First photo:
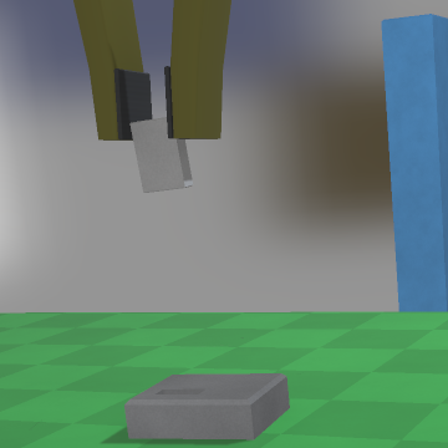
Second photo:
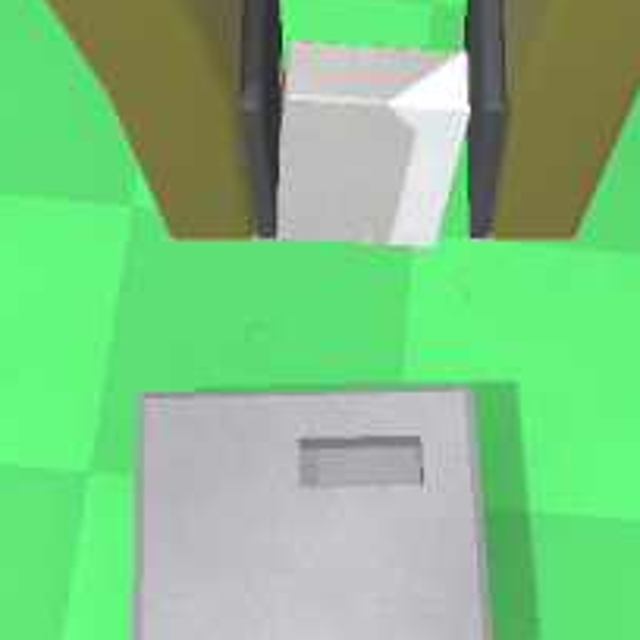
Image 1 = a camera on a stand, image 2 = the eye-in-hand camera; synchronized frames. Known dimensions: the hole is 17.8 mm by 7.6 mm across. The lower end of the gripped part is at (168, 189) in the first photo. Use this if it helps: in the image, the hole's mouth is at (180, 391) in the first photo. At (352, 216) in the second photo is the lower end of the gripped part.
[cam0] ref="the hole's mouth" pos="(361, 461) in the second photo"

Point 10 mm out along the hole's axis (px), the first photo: (177, 366)
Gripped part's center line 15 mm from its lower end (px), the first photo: (160, 146)
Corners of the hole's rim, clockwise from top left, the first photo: (154, 394), (163, 389), (206, 389), (198, 394)
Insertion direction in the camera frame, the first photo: [0.08, 0.97, 0.25]
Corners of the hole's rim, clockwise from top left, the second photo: (298, 438), (420, 435), (423, 484), (300, 488)
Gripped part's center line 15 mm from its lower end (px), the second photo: (367, 133)
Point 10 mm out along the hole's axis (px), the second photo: (364, 435)
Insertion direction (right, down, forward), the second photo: [-0.07, 0.42, 0.90]
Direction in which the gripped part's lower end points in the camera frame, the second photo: [-0.13, 0.46, 0.88]
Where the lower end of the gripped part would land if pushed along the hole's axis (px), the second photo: (332, 469)
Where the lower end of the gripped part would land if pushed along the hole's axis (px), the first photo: (192, 390)

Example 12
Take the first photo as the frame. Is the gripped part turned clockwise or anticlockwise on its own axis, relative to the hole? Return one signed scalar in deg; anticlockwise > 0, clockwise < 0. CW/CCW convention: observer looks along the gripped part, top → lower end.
-3

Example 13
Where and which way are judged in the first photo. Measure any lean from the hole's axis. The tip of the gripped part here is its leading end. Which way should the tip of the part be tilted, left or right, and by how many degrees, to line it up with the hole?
Left, 4 degrees

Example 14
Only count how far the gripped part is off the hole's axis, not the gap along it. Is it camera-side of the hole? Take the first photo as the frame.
Yes.

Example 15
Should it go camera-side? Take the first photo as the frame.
No.
